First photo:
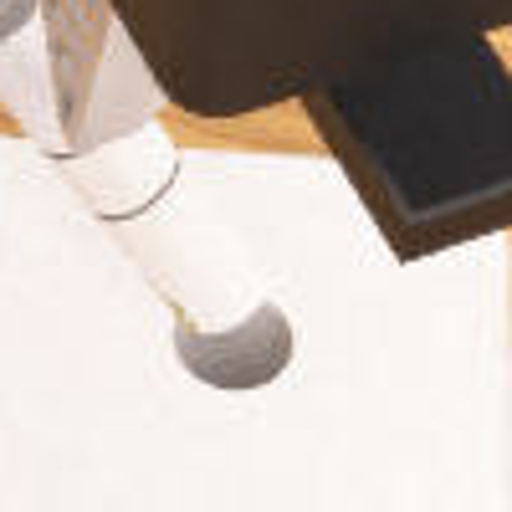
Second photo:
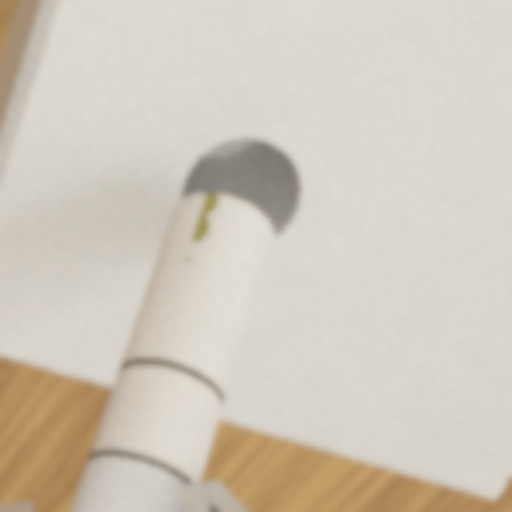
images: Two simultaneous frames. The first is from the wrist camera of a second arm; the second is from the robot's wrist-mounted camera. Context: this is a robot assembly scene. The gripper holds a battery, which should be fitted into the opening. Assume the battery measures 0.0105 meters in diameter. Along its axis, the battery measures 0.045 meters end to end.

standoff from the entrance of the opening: 5.1 mm
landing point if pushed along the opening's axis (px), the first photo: (222, 322)
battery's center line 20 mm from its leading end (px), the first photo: (126, 170)
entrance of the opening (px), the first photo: (233, 339)
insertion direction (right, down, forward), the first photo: [0.06, 0.57, 0.82]

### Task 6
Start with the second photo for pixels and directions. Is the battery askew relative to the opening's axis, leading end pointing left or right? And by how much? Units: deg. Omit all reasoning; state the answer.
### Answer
26° right

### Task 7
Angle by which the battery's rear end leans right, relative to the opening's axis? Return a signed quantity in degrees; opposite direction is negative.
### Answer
-26
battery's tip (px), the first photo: (226, 295)
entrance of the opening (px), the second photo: (241, 197)
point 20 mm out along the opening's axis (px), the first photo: (249, 228)
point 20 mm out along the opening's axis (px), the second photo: (266, 299)

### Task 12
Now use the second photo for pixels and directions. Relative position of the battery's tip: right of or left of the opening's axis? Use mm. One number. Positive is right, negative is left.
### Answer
-2.3

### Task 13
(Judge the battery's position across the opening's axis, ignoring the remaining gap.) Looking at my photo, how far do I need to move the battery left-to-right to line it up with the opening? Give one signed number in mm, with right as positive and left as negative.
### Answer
+2.3 mm

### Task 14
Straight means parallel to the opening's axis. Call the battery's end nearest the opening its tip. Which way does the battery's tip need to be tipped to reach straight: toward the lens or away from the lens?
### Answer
Away from the lens, by 24°.

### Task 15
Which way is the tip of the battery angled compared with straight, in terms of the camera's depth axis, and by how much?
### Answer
Toward the camera, 24°
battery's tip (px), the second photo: (224, 224)
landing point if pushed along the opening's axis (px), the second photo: (219, 200)

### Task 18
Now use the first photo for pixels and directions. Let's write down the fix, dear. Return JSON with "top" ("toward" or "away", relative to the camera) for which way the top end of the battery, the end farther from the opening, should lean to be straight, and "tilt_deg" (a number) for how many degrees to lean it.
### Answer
{"top": "toward", "tilt_deg": 6}

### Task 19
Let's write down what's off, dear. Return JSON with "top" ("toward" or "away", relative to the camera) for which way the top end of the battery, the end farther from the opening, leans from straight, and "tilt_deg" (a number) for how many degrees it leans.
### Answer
{"top": "away", "tilt_deg": 6}
